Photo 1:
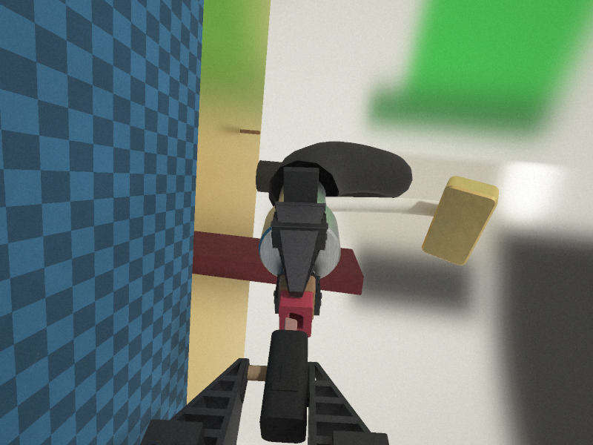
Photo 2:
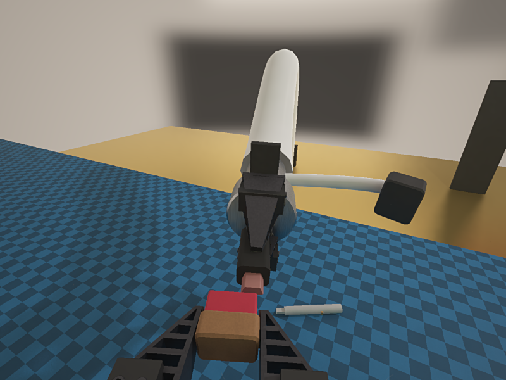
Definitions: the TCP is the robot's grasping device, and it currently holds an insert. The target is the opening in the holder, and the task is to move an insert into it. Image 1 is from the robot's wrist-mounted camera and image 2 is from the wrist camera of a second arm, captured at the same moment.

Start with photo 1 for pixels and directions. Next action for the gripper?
Shift the insert 2.2 mm to the right and 9.9 mm further from the camera. Then slide it straight in.
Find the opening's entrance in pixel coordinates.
(295, 322)
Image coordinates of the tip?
(291, 325)
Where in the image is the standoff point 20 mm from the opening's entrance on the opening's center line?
(293, 355)
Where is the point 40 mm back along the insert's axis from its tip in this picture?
(284, 411)
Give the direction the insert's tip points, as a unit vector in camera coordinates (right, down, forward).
[0.05, -0.54, 0.84]
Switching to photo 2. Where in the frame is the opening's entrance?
(232, 303)
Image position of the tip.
(252, 290)
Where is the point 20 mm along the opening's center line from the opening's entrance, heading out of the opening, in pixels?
(236, 273)
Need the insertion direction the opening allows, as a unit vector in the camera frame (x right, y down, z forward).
[-0.04, 0.49, -0.87]
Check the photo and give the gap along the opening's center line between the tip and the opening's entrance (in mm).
9.9 mm
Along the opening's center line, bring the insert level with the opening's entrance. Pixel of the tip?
(251, 306)
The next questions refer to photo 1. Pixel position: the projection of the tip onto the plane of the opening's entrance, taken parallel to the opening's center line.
(292, 310)
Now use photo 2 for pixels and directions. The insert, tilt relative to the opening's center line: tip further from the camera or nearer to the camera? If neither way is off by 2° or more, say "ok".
ok
